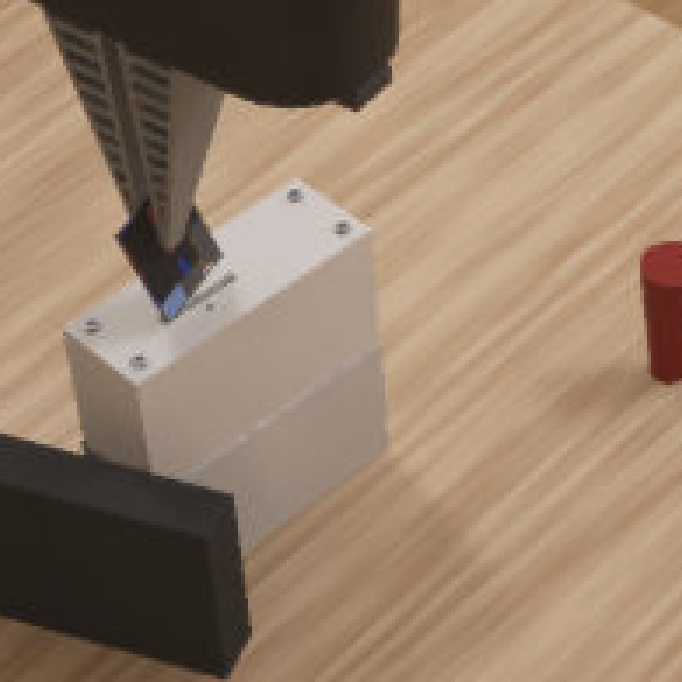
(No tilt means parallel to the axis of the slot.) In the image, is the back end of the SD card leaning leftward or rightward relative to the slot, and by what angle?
Leftward, 17°
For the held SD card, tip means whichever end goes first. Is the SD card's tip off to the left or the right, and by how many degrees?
The right, 17°
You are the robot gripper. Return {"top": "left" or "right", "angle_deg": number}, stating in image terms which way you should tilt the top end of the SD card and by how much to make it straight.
{"top": "right", "angle_deg": 17}
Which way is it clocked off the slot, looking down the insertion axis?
Counterclockwise
